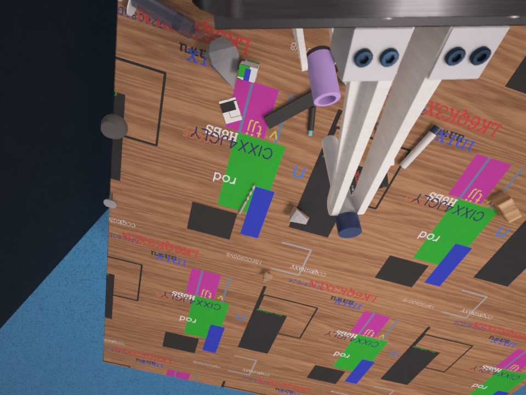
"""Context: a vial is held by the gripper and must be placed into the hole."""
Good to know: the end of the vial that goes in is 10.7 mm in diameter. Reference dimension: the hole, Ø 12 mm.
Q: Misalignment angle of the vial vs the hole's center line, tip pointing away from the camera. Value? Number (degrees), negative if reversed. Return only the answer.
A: 24
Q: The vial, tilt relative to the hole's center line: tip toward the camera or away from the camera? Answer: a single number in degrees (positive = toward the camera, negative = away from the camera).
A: -24
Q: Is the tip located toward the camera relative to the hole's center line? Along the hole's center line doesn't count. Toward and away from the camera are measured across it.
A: no
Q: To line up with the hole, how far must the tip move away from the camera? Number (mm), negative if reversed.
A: -3.5
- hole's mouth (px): (327, 100)
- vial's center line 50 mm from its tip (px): (343, 202)
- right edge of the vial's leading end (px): (336, 138)
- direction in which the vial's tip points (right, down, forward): [-0.04, -0.83, 0.55]
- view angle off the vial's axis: 48 degrees
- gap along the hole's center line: 26.8 mm
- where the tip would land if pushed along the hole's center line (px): (322, 103)
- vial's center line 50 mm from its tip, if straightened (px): (343, 213)
